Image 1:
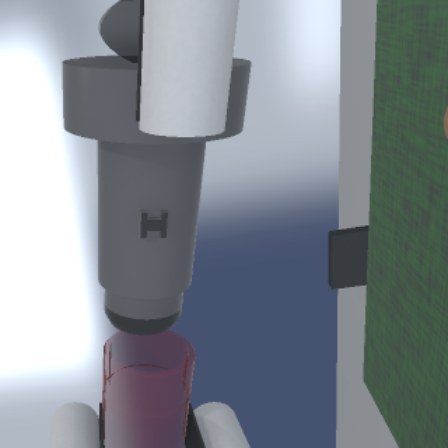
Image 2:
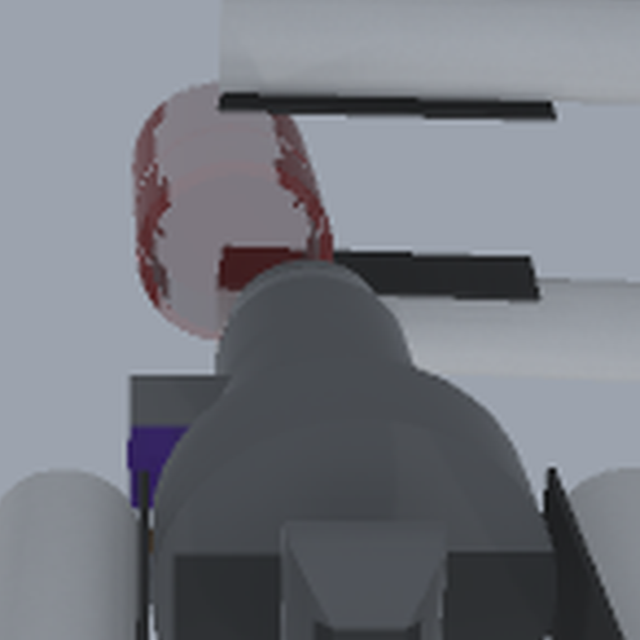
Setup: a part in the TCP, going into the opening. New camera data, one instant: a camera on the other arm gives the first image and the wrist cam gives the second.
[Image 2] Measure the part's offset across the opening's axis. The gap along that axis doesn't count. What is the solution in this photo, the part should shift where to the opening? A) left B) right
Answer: A

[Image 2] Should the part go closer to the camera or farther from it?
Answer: Closer

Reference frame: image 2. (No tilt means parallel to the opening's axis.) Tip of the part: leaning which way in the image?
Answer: Right

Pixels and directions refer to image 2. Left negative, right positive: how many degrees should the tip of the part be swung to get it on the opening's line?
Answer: -2°

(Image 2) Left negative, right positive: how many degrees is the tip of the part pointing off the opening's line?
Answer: 2°
